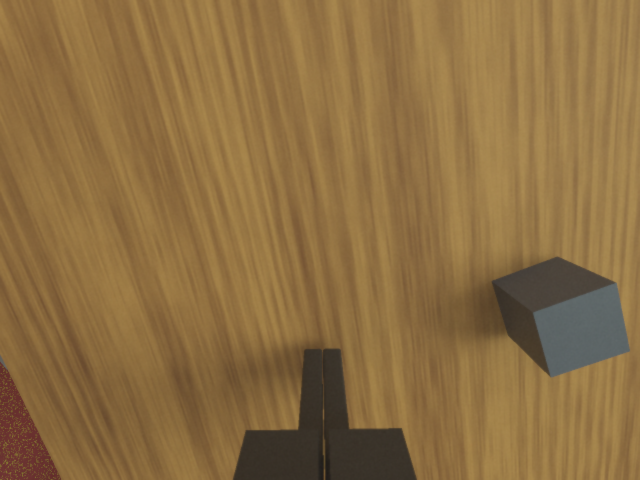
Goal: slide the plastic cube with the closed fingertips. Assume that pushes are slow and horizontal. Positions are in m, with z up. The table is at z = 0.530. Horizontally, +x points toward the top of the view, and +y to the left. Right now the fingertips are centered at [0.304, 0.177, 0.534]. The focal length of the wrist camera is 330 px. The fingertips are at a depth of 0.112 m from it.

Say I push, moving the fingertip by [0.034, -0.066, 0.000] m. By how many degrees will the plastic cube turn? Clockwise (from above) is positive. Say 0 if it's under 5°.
45

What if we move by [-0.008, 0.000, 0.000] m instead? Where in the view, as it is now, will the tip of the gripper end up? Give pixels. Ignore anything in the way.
[322, 385]
